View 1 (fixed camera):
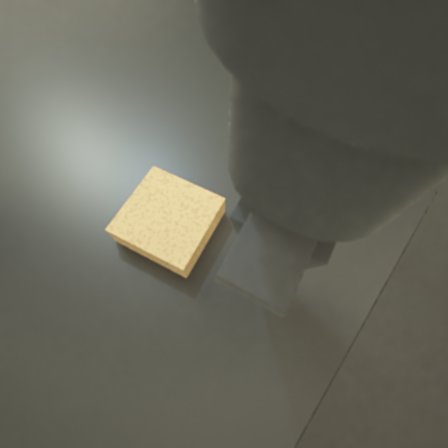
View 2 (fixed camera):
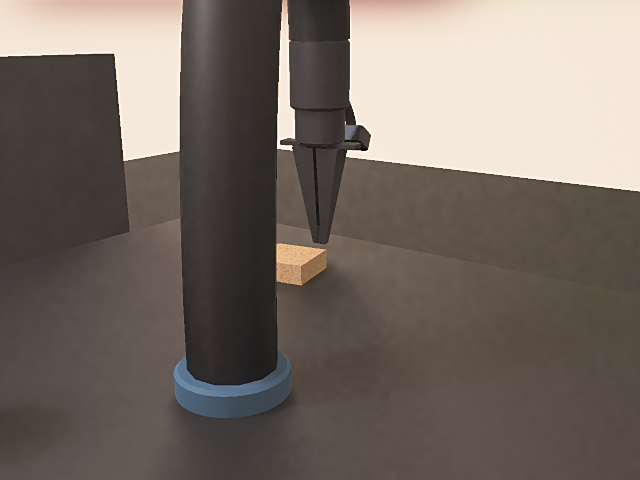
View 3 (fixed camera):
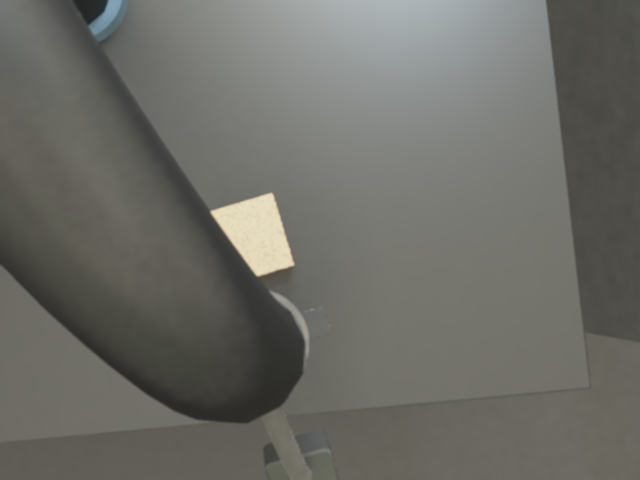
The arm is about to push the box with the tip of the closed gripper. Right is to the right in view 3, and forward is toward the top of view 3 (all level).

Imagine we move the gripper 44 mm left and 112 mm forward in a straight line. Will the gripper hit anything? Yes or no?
Yes
